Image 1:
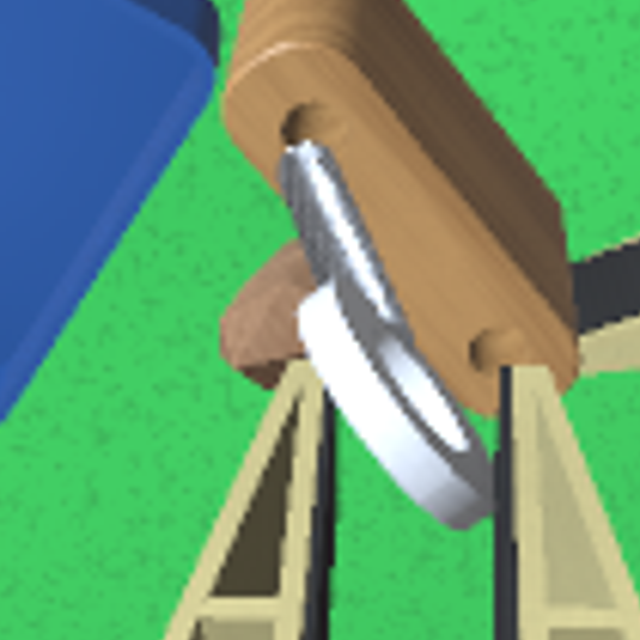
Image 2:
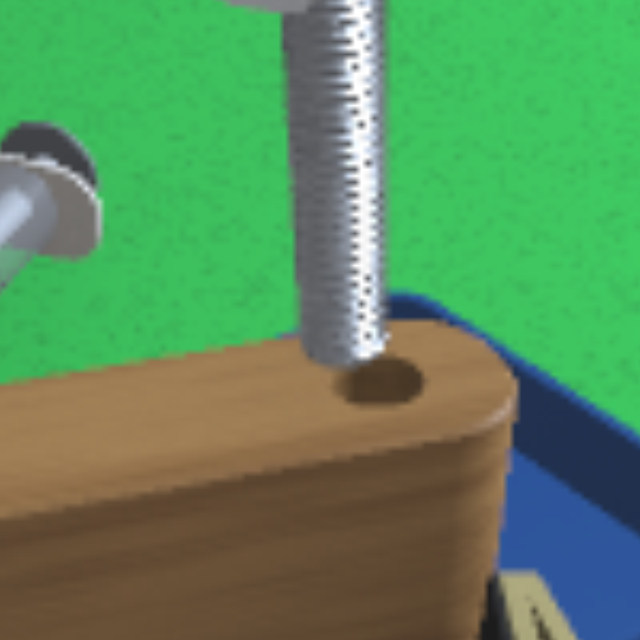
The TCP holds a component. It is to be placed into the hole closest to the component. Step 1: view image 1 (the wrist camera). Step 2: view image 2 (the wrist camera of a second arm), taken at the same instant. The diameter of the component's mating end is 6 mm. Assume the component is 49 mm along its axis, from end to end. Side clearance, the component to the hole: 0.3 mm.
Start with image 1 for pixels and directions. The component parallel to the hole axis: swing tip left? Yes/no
no
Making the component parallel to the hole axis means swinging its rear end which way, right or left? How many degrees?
left, 14°
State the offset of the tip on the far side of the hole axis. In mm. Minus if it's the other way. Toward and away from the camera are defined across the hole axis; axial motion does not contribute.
2.7
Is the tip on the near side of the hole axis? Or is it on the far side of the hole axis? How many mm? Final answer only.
far side, 2.7 mm
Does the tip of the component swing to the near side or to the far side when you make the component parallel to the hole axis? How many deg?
near side, 3°
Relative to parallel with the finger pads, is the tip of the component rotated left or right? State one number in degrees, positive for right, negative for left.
-15
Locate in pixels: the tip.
[306, 168]
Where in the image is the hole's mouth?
[315, 132]
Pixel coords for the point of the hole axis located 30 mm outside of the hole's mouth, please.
[293, 308]
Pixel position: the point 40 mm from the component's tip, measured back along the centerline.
[406, 415]
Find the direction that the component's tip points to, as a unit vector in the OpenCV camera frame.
[-0.23, -0.52, 0.83]
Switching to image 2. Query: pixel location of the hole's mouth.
[375, 380]
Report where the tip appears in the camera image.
[342, 338]
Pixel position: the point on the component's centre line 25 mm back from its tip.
[334, 30]
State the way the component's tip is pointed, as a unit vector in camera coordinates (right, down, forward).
[0.10, 0.62, 0.78]
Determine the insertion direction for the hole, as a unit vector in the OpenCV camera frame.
[0.02, 0.79, 0.61]
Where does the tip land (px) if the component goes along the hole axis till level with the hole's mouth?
[341, 366]
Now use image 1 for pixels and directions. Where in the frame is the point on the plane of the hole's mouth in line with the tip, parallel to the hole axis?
[307, 156]
